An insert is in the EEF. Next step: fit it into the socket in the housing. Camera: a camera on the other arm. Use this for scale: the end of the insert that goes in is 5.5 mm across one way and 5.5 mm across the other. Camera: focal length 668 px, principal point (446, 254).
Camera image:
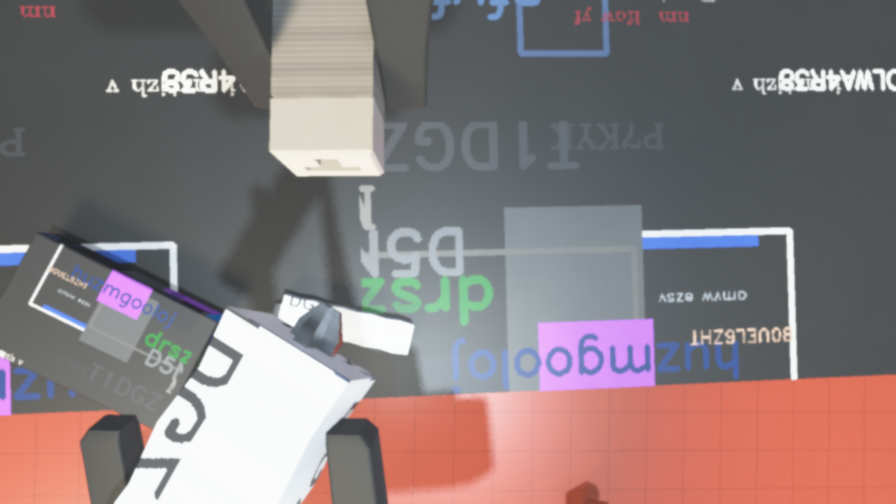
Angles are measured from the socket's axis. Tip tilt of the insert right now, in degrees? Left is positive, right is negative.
-30°
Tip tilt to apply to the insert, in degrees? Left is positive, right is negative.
+30°
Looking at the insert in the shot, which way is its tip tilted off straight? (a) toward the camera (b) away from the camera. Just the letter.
a
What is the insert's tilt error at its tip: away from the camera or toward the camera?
The tip is off by 6° toward the camera.
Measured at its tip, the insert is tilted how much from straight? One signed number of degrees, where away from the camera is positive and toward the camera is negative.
-6°
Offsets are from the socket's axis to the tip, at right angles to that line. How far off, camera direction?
3.4 mm too far from the camera.
